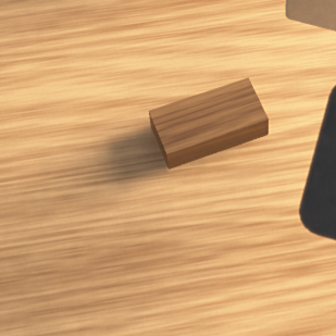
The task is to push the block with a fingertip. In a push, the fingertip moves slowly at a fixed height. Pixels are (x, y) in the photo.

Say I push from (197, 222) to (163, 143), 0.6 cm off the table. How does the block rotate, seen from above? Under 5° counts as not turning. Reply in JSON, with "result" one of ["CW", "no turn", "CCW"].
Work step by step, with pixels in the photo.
In the photo, it goes mostly up.
The center of mass is at (209, 122).
The push's line passes left of the center of mass.
Pushing up, left of the center of mass, turns it clockwise.
Answer: {"result": "CW"}
